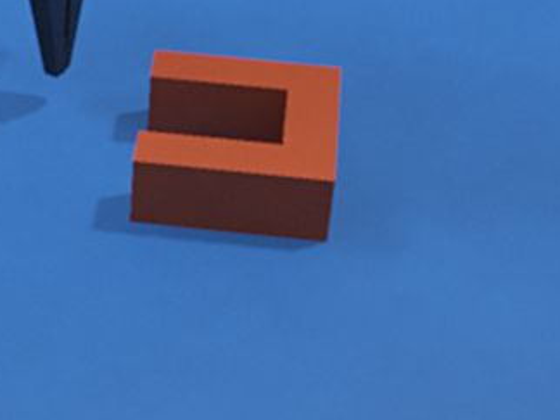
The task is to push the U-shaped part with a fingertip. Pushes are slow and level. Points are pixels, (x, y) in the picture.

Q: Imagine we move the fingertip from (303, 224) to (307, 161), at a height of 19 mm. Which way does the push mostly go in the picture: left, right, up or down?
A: up

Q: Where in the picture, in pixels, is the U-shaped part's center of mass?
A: (252, 144)

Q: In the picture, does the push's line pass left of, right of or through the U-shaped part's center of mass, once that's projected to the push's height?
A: Right of it

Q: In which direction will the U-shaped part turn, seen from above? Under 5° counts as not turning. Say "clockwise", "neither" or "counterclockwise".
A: counterclockwise
